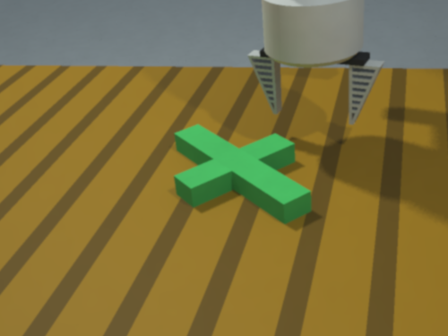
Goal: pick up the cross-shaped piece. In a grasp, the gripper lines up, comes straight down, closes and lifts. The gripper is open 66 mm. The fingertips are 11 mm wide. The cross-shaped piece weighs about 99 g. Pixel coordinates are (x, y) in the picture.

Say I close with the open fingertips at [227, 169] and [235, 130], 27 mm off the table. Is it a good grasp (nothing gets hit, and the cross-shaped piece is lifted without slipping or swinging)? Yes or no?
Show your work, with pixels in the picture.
Way in: clear.
Between the pads: nothing. They close 9 mm short of it.
Answer: No
